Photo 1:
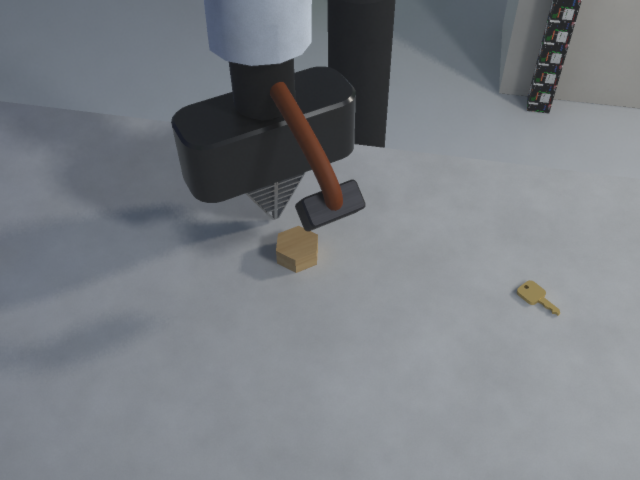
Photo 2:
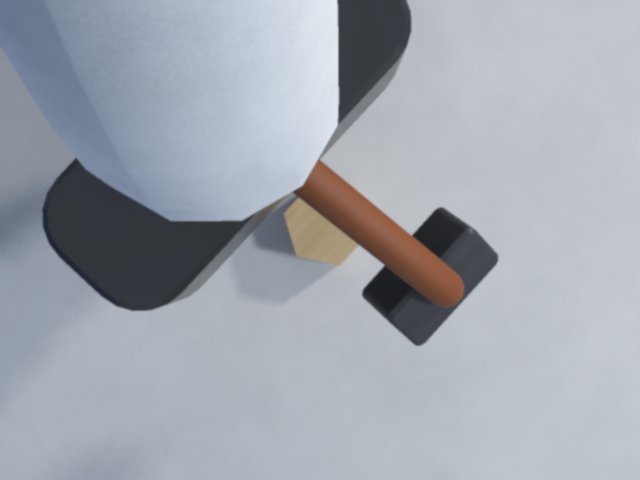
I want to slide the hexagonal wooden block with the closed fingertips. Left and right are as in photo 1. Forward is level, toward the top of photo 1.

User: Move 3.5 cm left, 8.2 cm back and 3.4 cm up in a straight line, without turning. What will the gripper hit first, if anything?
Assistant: Nothing
